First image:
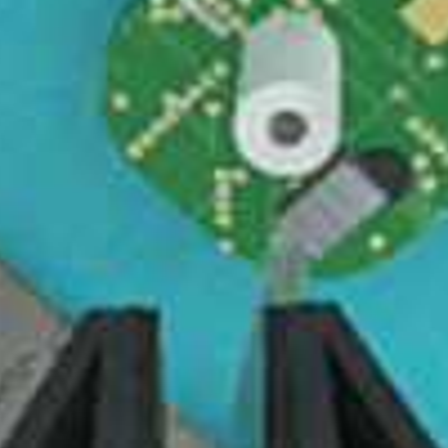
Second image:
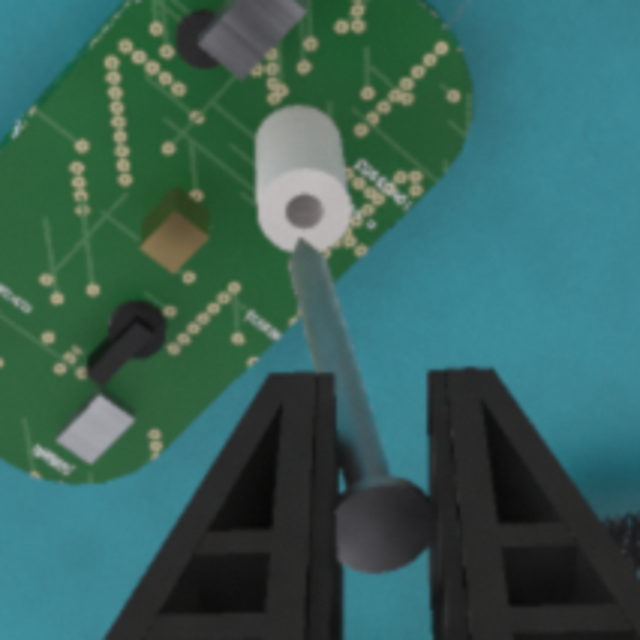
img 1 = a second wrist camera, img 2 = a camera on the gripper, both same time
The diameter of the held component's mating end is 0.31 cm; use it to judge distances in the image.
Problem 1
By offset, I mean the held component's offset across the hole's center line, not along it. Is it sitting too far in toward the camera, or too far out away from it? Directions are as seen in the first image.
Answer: Too far out away from it
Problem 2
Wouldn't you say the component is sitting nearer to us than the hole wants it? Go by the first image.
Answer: No
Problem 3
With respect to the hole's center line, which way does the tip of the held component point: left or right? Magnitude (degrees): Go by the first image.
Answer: Right, 4.8°
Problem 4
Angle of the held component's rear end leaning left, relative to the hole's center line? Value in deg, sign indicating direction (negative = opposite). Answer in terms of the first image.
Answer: 4.8
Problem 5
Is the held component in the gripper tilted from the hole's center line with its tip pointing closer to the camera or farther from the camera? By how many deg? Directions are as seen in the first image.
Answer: Farther, 0.1°
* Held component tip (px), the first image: (293, 230)
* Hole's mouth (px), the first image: (287, 129)
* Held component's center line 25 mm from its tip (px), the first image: (254, 412)
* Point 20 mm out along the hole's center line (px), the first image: (281, 249)
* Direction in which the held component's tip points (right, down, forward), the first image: [0.16, -0.51, 0.84]
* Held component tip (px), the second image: (300, 239)
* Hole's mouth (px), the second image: (304, 211)
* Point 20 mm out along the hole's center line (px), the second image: (315, 320)
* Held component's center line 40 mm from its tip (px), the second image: (380, 525)
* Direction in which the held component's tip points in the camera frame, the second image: [-0.15, -0.52, 0.84]
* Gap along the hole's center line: 11.5 mm
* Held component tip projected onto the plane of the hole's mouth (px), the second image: (295, 181)
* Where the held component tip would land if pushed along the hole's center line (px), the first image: (295, 162)
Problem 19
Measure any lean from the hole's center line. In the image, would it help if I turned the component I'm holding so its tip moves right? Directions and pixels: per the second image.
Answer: Yes
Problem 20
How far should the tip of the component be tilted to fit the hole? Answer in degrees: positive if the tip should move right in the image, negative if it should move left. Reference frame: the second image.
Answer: +4.8°
